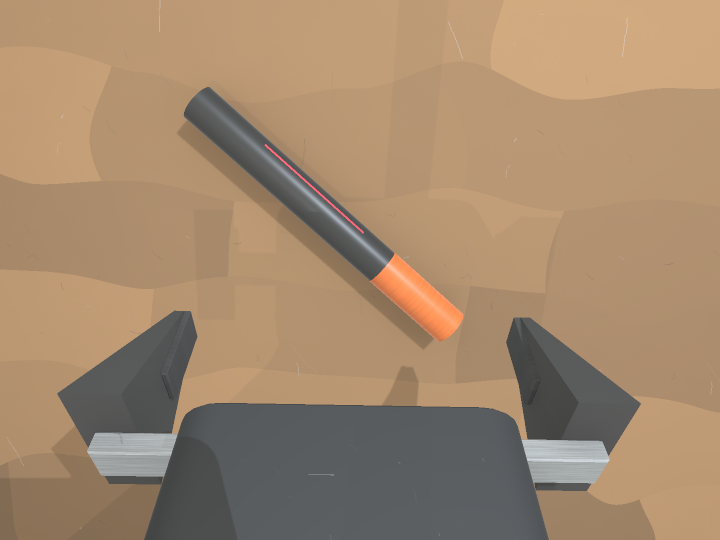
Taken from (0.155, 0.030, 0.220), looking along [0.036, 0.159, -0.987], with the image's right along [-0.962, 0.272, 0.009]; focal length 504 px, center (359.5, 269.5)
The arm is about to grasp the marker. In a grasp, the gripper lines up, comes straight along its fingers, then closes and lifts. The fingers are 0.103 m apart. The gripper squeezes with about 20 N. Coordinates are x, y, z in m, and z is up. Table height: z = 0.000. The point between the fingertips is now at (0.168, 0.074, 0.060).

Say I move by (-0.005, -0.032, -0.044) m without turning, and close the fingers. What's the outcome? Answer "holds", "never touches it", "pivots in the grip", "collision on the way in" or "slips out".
slips out
